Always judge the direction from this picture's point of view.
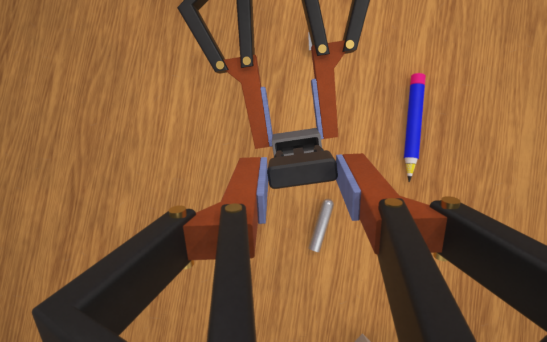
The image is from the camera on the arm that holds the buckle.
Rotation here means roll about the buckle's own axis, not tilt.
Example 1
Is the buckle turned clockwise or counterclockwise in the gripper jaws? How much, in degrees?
6.4° counterclockwise
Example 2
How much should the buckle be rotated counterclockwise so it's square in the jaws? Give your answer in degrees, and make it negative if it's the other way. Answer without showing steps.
-6.4
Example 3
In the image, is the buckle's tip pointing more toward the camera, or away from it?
away
